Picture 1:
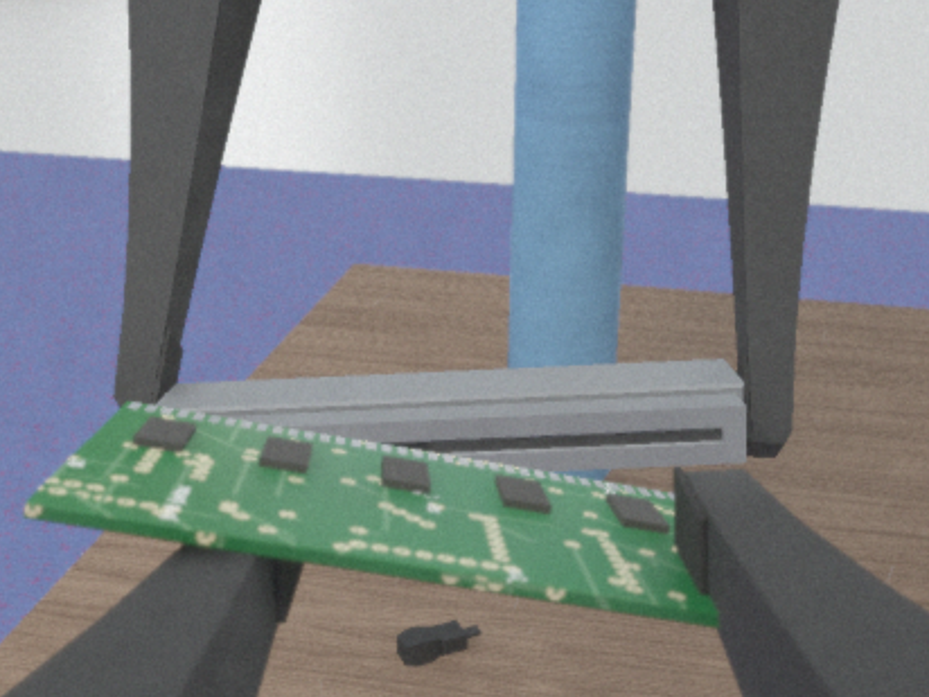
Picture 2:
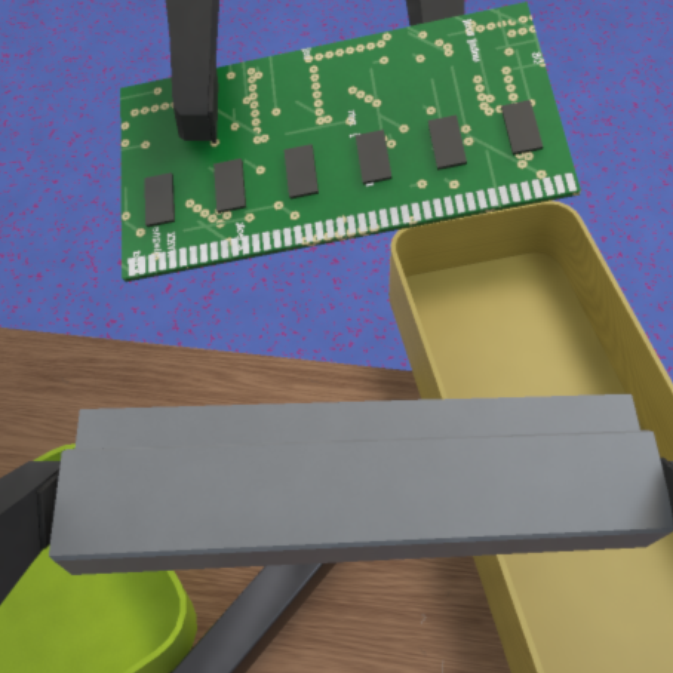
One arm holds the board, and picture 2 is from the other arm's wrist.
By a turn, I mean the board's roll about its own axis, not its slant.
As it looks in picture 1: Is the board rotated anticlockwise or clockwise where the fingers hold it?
Clockwise
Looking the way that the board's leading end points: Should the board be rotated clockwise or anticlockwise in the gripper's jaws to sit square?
Anticlockwise
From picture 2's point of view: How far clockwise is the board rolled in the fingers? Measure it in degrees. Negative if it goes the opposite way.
-13
